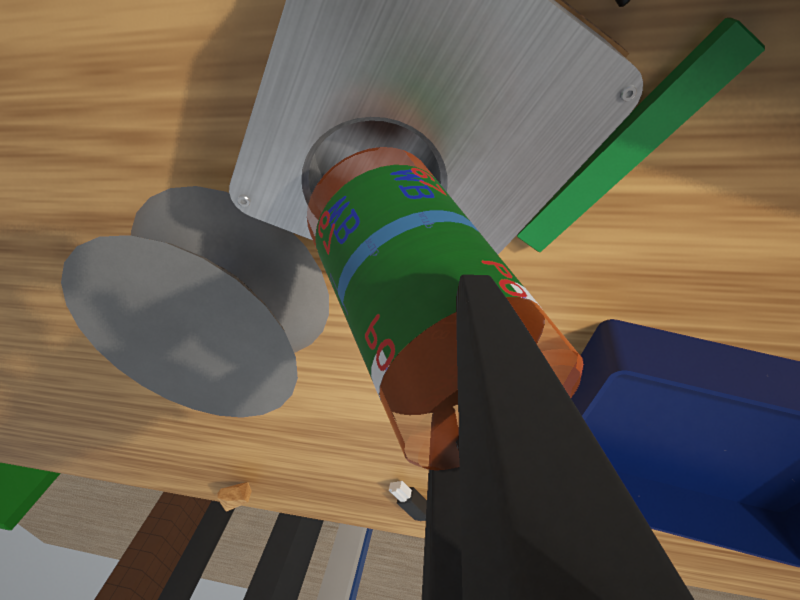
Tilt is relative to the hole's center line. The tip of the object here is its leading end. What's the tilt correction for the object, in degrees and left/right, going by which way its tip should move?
20.9° right
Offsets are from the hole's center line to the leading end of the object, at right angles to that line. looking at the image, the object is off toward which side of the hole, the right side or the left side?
the left side
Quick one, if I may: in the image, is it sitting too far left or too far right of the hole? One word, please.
left
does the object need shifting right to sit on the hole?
yes
